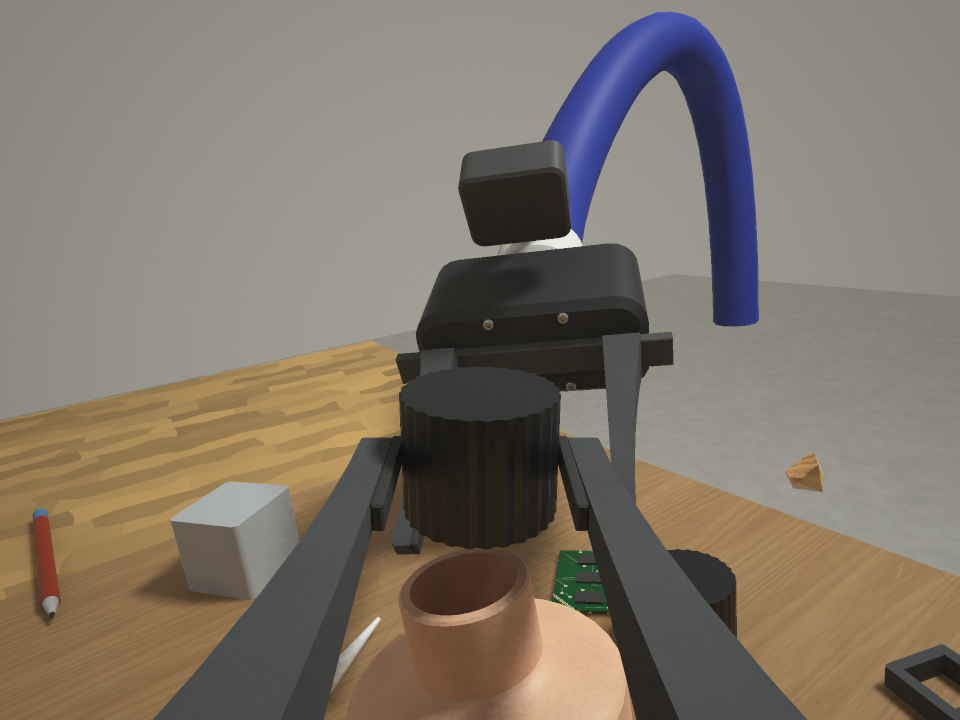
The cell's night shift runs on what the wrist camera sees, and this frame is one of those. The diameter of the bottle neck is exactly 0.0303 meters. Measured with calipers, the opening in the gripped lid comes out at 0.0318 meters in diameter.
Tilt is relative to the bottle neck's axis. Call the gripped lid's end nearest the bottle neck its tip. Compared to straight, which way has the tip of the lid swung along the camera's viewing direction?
Away from the camera
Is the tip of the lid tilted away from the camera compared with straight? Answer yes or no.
yes
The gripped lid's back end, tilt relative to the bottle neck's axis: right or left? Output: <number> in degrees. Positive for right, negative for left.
10
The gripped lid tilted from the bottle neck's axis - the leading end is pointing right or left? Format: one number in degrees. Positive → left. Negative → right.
10
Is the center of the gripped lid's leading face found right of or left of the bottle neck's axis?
right
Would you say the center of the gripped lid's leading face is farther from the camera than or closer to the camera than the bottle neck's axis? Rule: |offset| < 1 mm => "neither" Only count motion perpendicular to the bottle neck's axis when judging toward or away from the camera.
farther
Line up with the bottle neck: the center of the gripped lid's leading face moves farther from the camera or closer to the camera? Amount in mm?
closer, 6.6 mm
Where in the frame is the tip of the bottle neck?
x=463, y=581
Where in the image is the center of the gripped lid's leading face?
x=479, y=505
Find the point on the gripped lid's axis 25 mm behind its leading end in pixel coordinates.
x=479, y=405
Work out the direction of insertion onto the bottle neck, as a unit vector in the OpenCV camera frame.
[0.18, 0.96, 0.20]
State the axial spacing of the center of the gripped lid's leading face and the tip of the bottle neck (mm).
14.1 mm
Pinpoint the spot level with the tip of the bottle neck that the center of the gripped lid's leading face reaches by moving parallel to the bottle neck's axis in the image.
x=490, y=560
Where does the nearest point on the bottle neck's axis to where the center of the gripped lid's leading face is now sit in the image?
x=451, y=524
